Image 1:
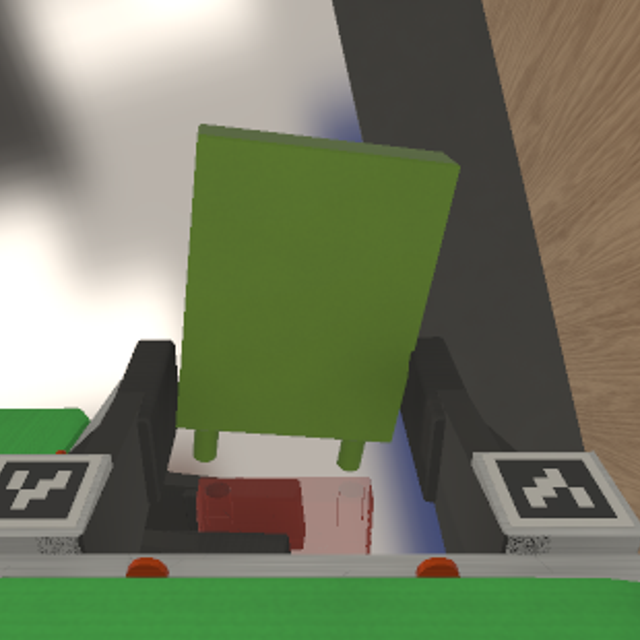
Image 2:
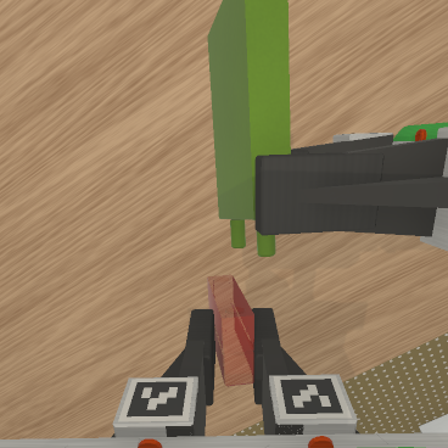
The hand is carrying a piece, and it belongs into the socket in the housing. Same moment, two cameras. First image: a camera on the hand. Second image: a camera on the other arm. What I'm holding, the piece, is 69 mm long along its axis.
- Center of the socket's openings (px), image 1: [284, 489]
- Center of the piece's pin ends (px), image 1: [276, 461]
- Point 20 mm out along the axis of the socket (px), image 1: [283, 420]
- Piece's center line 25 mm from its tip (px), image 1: [292, 363]
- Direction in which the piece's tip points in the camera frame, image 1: [-0.12, 0.87, 0.47]
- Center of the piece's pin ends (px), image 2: [251, 251]
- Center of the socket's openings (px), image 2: [227, 293]
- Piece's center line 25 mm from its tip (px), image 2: [247, 169]
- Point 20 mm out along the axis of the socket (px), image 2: [225, 234]
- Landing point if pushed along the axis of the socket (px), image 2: [251, 292]
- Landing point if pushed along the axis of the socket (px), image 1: [277, 511]
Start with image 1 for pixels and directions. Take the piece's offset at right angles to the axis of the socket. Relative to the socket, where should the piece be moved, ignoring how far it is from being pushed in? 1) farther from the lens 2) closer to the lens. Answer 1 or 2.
1
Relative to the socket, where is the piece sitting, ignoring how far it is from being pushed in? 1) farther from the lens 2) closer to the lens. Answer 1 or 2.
2
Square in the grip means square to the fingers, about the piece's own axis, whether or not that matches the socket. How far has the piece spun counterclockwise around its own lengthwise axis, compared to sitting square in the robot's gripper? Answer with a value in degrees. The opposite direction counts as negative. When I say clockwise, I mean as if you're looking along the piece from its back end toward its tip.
5
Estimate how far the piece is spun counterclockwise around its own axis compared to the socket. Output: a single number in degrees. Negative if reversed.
5
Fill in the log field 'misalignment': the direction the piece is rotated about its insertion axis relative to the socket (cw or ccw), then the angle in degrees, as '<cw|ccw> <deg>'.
ccw 5
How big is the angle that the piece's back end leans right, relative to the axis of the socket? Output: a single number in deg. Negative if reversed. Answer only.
8
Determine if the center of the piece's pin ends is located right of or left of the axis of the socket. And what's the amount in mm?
1.7 mm left
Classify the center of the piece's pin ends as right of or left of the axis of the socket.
Left
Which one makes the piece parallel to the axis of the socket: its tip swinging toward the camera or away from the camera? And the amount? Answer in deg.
0 deg
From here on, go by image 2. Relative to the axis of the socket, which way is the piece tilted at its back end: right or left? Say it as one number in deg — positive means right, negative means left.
-1
